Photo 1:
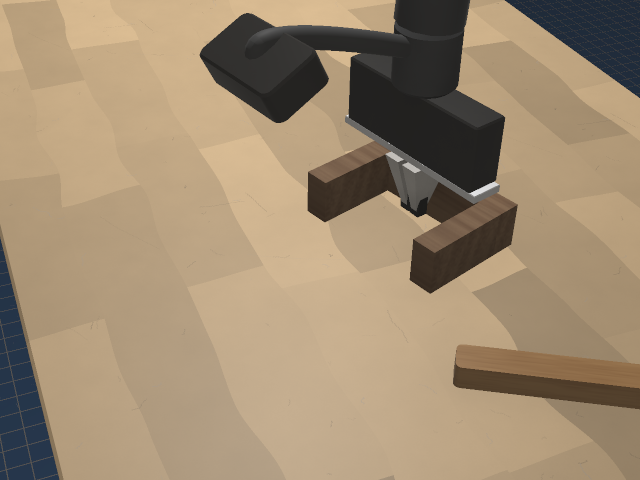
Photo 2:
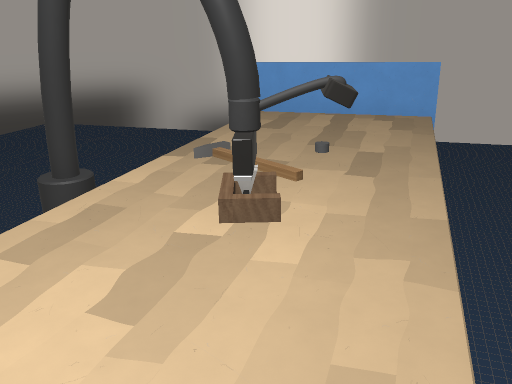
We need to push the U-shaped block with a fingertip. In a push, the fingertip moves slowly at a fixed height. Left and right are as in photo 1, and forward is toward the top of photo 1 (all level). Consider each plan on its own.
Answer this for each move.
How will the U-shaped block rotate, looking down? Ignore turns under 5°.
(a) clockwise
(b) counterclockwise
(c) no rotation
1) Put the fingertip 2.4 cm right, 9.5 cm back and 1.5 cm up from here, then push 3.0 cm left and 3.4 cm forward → a
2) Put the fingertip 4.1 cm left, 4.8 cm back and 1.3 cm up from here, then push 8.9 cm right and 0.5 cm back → b
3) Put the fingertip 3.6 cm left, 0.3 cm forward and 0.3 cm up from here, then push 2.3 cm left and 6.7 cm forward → a
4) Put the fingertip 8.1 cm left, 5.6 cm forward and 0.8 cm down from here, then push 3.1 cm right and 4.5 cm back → b
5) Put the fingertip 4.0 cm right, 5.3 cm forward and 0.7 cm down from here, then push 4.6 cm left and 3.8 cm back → b
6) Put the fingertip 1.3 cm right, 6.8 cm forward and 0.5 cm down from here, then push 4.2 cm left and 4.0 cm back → b
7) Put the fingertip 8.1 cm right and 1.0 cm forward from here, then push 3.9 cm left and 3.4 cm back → a
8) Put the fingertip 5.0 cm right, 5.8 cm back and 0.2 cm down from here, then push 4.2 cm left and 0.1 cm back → a
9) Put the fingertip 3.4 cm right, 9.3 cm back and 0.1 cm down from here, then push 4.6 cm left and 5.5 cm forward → a
